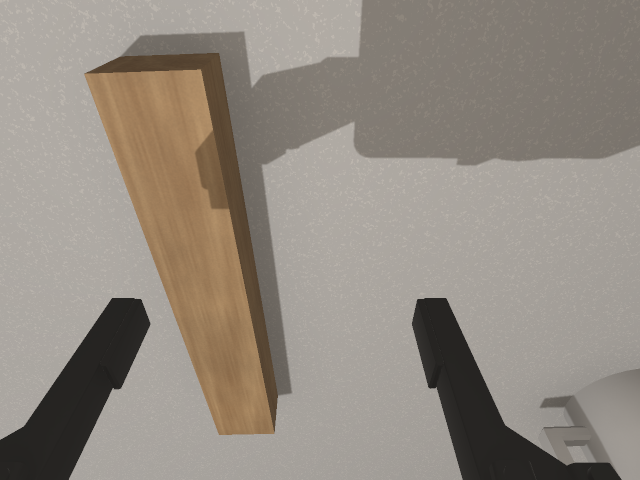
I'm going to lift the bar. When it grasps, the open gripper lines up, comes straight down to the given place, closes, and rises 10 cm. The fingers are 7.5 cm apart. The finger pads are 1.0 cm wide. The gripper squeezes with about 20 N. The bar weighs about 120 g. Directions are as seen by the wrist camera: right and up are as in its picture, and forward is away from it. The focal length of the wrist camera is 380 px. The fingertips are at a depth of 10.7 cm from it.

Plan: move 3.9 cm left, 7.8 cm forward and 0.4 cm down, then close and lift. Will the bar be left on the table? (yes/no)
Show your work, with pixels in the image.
Open fingertips: [139, 289] and [294, 289]
Their height above the table: 1.2 cm
Way in: clear.
The fingers overlap it by 1.4 cm from their tips.
Width at the pads: 3.4 cm
Once gripped, the pads press on it head-on.
Weight: about 120 g
Center of mass: [219, 297], 0.4 cm horizontally from the middle of where it's gripped
The pads can hold that.
Answer: no
